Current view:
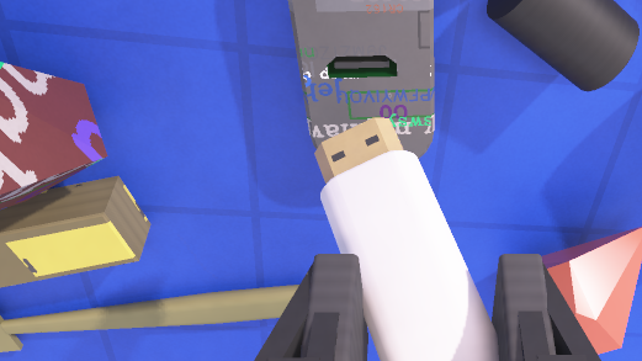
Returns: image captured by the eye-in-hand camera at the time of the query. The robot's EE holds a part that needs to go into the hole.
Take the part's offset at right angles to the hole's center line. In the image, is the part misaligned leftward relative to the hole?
Yes
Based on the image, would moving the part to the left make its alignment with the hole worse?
Yes
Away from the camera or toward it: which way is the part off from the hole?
toward
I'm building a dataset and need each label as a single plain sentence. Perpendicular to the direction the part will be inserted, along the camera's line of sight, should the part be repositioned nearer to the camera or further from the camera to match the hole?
It should be repositioned further from the camera.
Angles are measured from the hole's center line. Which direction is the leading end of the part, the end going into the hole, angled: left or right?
left
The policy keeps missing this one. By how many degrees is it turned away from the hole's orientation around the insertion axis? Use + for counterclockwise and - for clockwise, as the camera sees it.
19°
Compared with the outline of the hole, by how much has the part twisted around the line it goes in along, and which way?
Anticlockwise, 19°.
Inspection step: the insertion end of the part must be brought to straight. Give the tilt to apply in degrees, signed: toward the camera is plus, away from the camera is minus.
-17°
